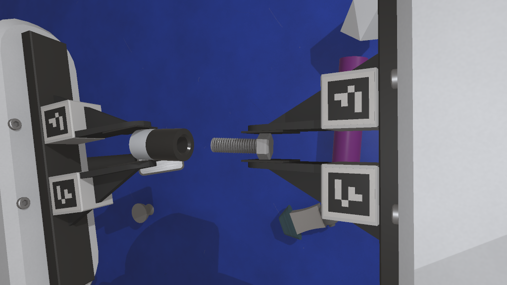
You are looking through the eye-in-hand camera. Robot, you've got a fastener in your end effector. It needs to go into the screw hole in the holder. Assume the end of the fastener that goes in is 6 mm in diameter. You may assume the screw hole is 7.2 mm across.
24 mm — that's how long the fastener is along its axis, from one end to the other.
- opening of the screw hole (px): [184, 144]
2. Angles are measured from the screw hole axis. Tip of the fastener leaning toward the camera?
Yes
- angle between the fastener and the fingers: 16°
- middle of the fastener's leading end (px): [213, 144]
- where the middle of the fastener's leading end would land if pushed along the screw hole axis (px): [186, 144]
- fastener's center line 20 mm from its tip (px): [261, 146]
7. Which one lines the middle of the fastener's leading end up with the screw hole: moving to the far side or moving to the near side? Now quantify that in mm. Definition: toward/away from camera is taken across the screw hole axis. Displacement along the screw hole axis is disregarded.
near side, 1.7 mm
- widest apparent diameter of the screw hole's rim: 17 px
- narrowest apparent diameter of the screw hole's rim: 11 px
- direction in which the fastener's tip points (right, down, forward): [-0.96, -0.02, 0.28]
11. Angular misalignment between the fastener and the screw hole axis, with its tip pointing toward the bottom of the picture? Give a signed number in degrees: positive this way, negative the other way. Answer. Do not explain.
-1
